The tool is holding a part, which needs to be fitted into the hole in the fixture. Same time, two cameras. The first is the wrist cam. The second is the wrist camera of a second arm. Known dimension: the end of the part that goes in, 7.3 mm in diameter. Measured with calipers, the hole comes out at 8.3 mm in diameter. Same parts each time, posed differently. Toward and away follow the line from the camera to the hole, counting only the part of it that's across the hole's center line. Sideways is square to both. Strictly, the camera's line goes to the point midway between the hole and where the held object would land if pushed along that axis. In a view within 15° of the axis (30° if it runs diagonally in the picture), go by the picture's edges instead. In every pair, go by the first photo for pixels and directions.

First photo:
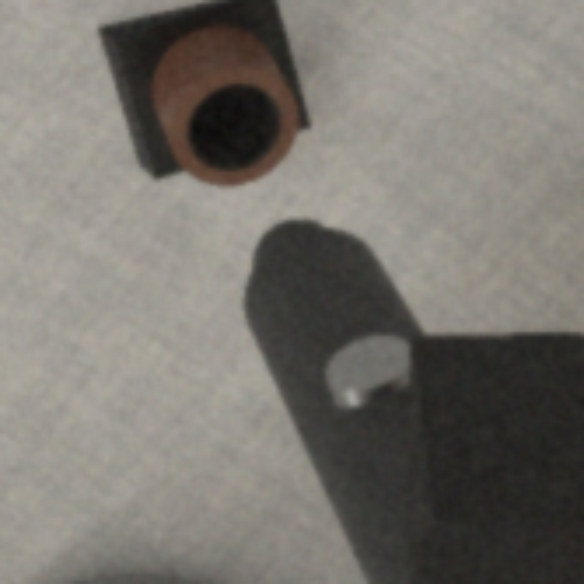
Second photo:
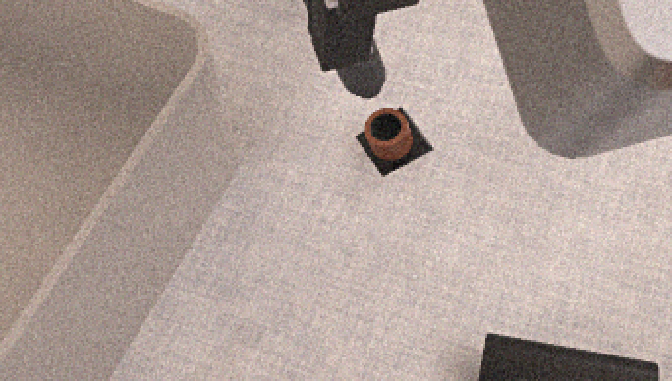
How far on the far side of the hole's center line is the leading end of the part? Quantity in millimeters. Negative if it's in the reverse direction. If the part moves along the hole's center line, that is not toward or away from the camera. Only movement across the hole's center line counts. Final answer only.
0.0
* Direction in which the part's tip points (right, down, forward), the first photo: [-0.23, -0.21, 0.95]
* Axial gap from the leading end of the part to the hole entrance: 23.1 mm

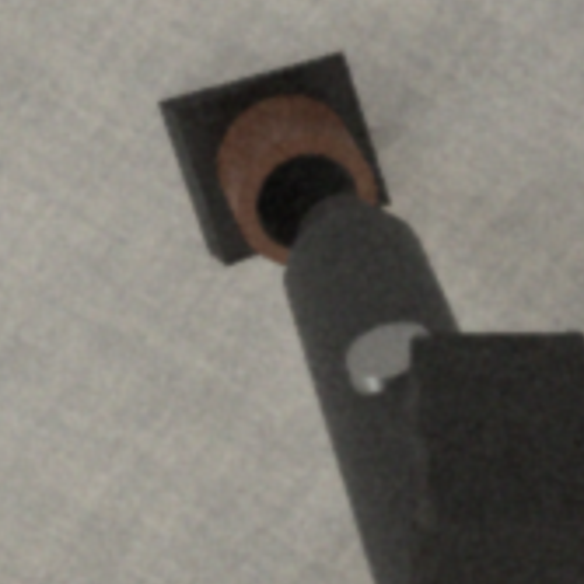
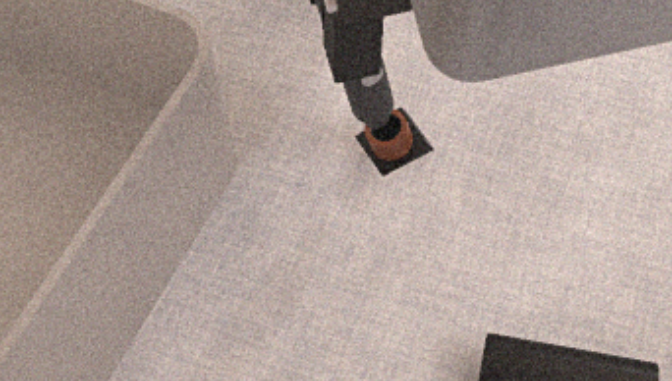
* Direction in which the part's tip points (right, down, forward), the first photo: [-0.15, -0.25, 0.96]
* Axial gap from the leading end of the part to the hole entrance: 6.9 mm
